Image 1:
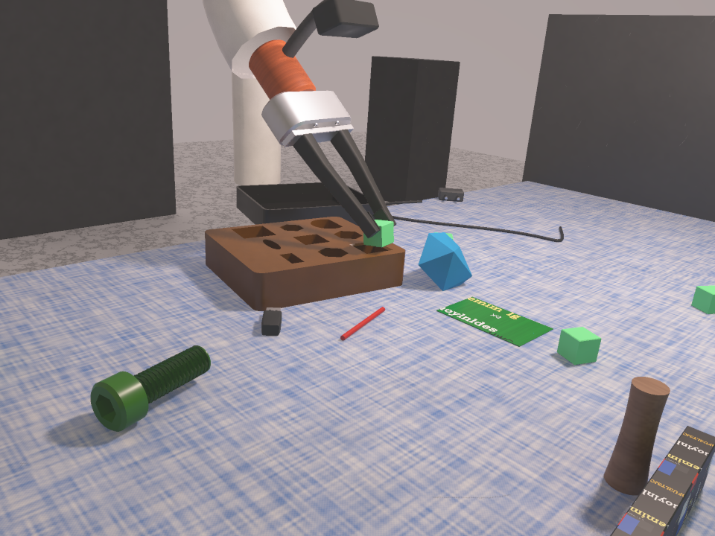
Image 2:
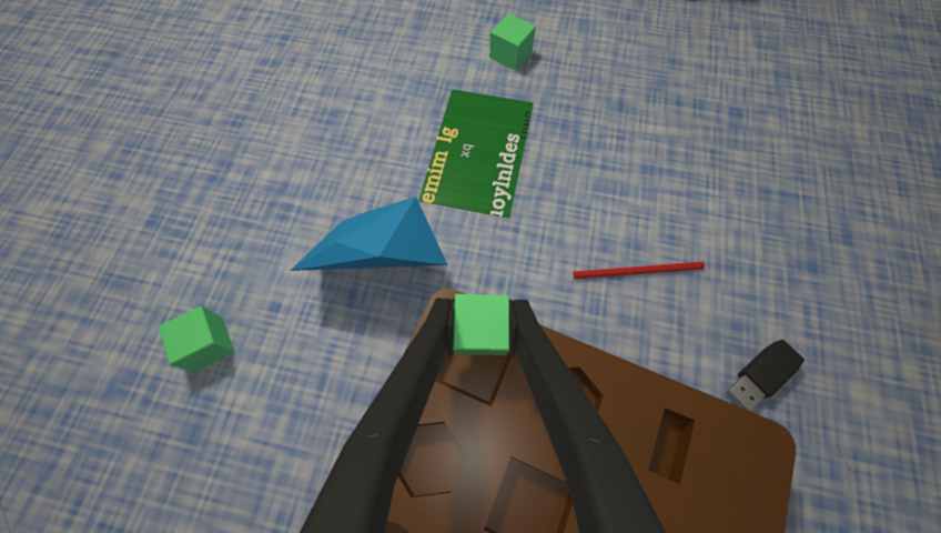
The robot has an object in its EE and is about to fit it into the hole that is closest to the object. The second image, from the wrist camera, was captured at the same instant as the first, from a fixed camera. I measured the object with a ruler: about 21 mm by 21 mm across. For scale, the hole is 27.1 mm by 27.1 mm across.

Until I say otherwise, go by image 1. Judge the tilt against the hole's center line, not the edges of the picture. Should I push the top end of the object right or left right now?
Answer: Right

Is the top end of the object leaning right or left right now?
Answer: Left

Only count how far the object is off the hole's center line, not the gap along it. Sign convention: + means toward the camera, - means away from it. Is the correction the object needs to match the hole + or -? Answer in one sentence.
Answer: The correction is -.

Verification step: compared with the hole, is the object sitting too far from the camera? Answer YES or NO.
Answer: NO

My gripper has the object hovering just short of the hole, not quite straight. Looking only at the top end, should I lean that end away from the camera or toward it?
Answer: Toward the camera.

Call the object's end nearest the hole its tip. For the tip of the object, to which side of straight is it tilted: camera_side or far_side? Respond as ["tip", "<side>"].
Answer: ["tip", "camera_side"]

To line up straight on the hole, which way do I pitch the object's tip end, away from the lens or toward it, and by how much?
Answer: Away from the lens, 3°

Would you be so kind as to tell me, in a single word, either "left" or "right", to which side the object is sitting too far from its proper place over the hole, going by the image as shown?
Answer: right
